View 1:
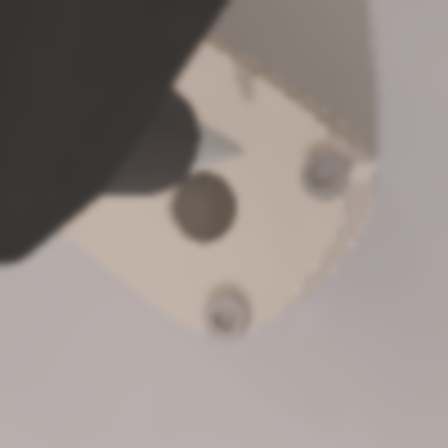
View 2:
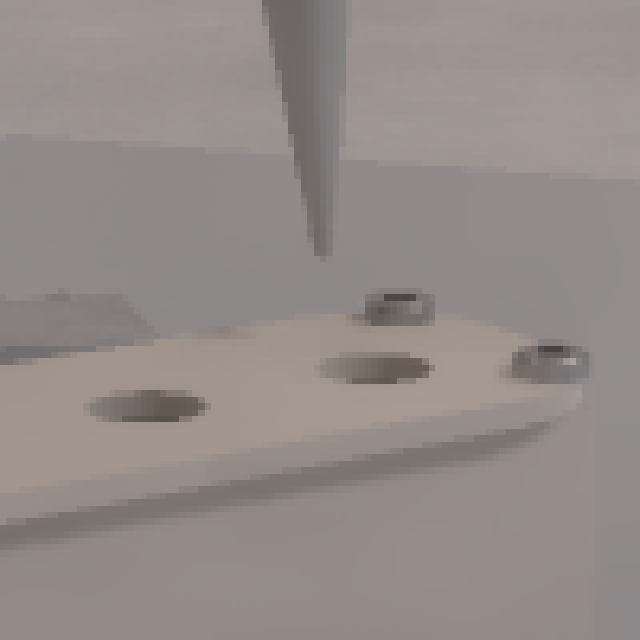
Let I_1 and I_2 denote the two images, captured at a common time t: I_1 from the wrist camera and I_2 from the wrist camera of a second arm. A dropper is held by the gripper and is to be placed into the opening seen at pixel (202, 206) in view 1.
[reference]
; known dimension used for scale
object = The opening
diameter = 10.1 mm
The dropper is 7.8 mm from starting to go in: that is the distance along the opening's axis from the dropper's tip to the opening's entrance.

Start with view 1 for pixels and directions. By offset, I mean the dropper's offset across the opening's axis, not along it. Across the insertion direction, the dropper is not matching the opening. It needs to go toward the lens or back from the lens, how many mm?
Back from the lens, 7.6 mm.

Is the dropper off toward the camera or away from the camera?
toward the camera

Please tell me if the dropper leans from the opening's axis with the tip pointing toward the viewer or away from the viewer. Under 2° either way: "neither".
toward

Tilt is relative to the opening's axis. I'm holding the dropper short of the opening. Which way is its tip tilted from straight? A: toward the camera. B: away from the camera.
A

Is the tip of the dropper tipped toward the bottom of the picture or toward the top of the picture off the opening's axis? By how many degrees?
2.4° down

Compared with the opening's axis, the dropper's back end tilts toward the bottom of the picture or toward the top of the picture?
up

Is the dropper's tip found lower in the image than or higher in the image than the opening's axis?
higher
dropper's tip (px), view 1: (237, 151)
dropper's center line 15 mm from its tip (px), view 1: (193, 144)
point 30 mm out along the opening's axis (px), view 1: (120, 217)
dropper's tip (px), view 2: (324, 255)
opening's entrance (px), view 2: (373, 368)
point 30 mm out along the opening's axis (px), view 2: (372, 21)
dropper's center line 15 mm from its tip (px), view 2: (312, 88)
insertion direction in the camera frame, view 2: [0.01, 0.97, 0.24]
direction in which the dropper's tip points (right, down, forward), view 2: [0.07, 0.95, 0.30]
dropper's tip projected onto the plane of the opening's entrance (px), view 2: (325, 341)
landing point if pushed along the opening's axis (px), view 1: (253, 151)

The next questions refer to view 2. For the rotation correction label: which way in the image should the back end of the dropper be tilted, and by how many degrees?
Right, 3.7°

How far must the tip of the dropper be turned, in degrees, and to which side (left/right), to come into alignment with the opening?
3.7 degrees, left
